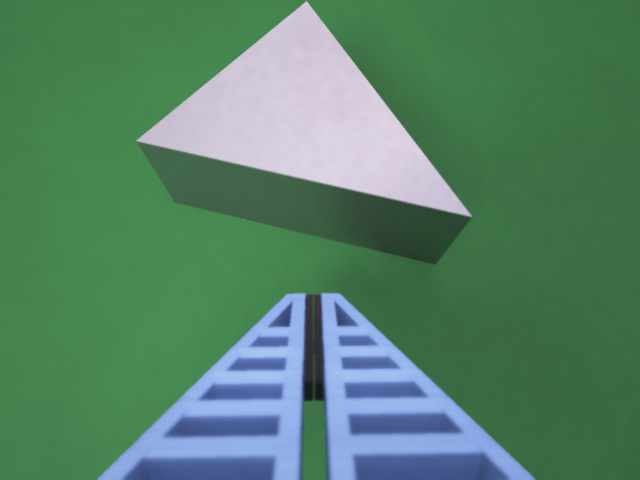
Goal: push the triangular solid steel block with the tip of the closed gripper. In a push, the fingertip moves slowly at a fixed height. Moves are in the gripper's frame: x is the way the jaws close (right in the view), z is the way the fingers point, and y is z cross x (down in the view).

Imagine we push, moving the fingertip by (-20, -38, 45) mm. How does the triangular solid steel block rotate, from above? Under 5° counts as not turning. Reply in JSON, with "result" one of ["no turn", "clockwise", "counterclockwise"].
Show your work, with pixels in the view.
The push goes from (313, 302) to (248, 117).
In the view, it goes mostly up.
The center of mass is at (302, 145). Projected to the push's height, it's at (302, 137).
The push's line passes left of the center of mass.
Pushing up, left of the center of mass, turns it clockwise.
Answer: {"result": "clockwise"}
